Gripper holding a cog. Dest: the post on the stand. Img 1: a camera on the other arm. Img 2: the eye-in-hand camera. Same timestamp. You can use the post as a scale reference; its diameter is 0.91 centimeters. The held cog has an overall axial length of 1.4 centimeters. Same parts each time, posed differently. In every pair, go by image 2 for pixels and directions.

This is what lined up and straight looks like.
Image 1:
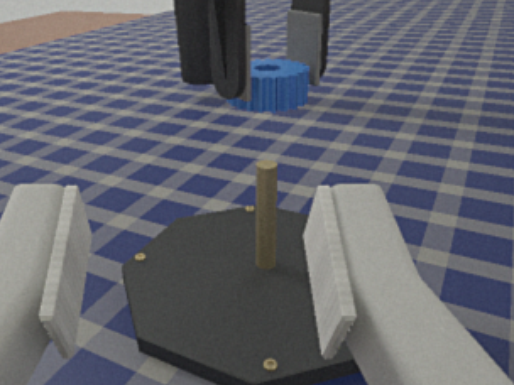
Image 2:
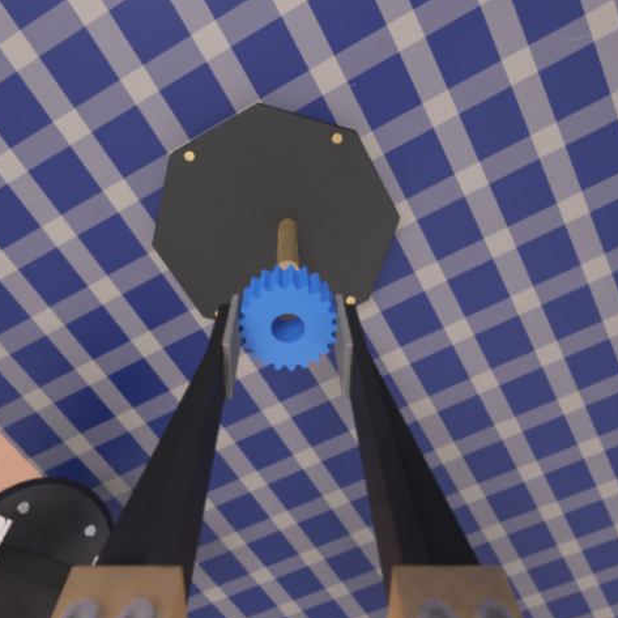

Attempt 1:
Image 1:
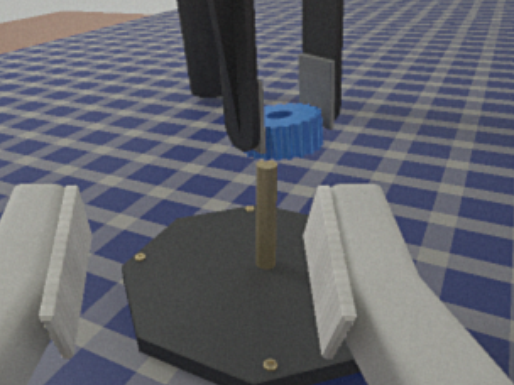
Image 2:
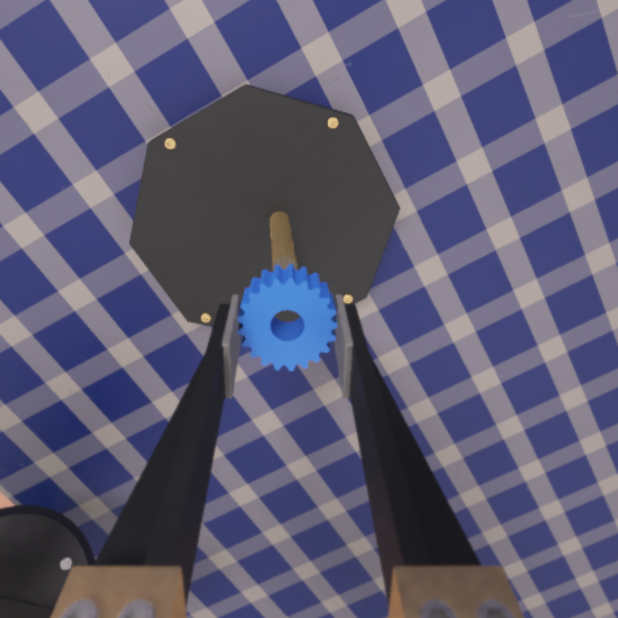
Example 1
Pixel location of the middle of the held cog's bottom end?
(287,307)
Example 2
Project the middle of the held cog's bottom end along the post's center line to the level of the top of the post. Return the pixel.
(286,292)
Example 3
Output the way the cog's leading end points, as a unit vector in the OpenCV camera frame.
[0.01, -0.23, 0.97]

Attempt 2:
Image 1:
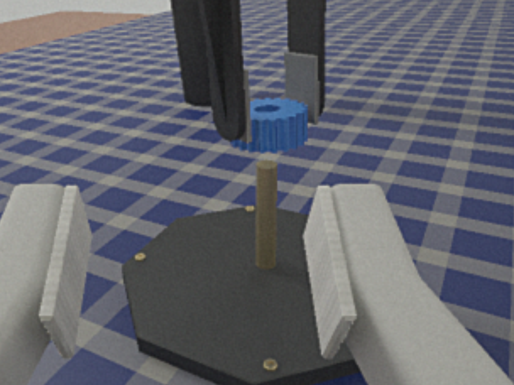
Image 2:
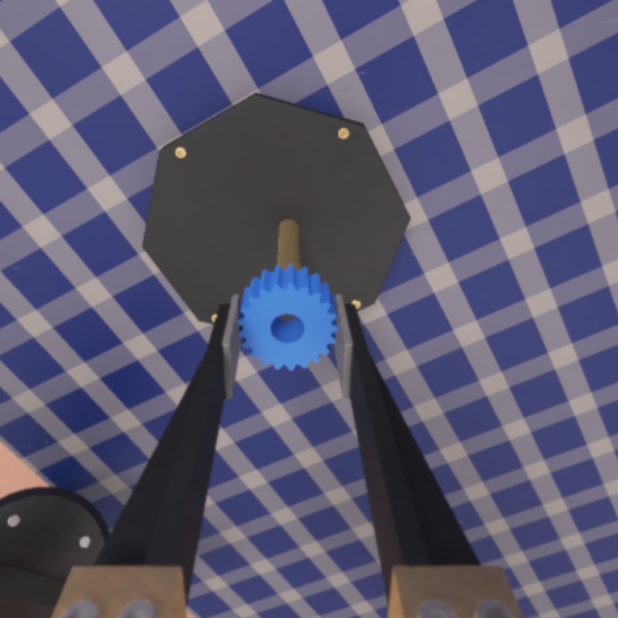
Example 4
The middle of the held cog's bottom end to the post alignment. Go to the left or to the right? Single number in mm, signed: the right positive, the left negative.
0
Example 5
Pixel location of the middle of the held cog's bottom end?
(288,306)
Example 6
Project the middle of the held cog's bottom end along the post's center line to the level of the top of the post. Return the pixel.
(288,288)
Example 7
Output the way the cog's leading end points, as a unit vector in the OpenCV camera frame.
[0.02, -0.35, 0.94]

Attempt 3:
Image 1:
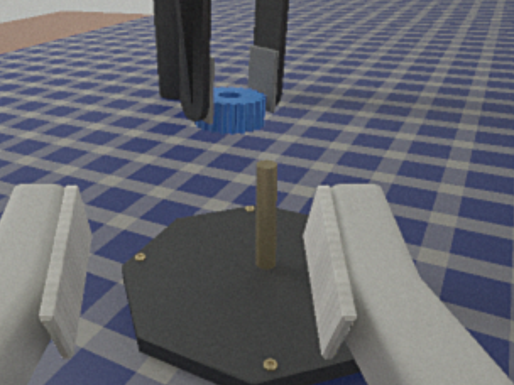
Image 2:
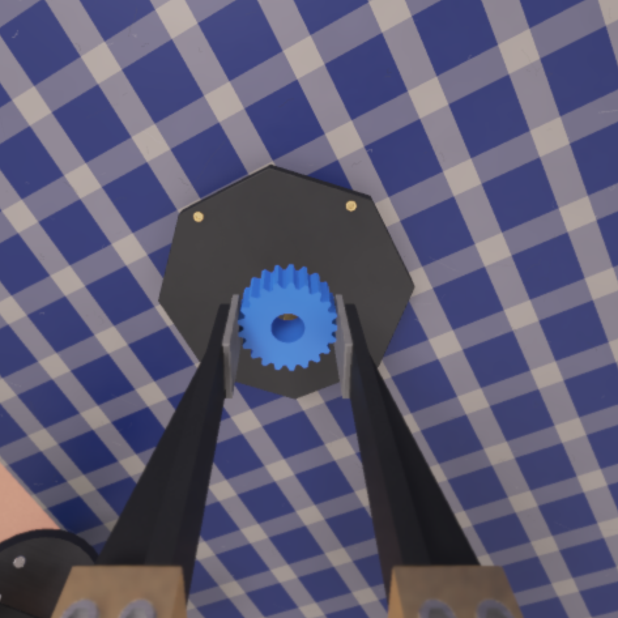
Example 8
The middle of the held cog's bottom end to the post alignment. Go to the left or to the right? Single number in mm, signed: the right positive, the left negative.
3
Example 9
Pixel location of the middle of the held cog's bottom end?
(287,306)
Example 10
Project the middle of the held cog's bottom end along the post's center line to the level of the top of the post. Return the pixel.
(289,291)
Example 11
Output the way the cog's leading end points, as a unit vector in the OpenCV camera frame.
[0.00, -0.33, 0.94]

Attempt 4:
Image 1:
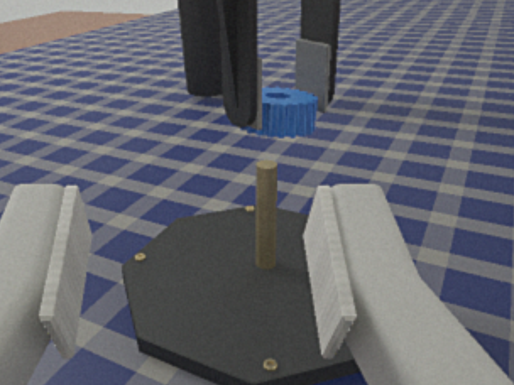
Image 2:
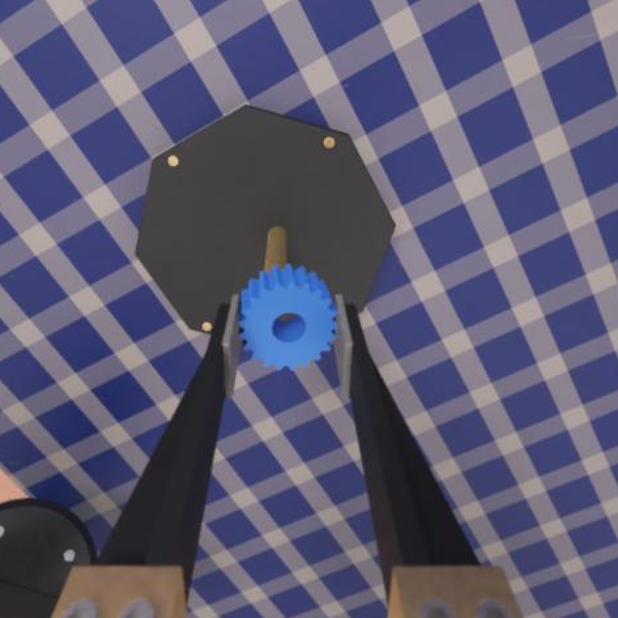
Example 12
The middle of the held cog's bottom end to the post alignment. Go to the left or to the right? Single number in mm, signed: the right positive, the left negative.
-4
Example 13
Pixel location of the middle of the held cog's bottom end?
(285,307)
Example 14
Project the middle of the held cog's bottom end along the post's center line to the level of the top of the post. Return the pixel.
(285,285)
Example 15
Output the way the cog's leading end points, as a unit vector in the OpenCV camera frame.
[-0.09, -0.31, 0.95]

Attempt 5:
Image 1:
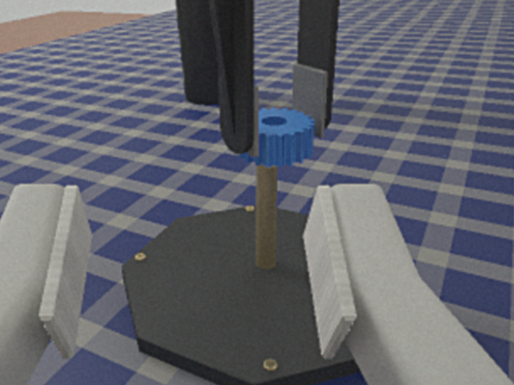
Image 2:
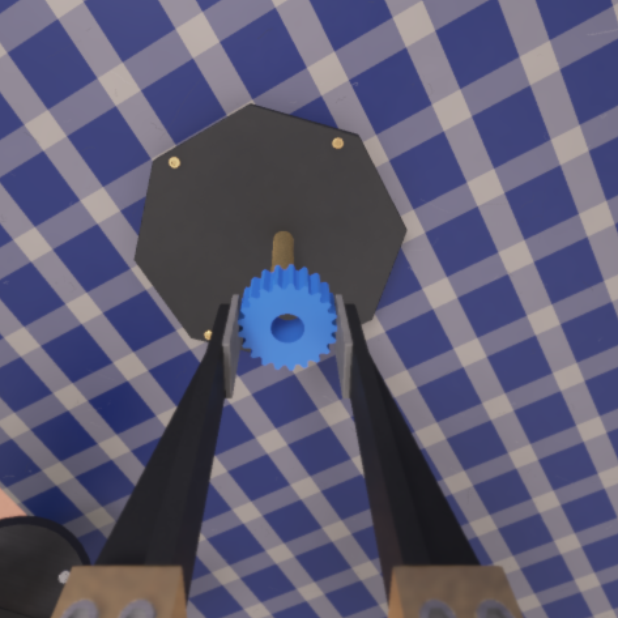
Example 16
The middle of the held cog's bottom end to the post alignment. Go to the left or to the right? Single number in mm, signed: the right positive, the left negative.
-2
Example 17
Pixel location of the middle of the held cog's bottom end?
(288,306)
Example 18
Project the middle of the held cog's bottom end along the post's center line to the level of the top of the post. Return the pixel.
(288,297)
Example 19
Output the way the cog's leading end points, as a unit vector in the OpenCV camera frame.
[0.02, -0.34, 0.94]
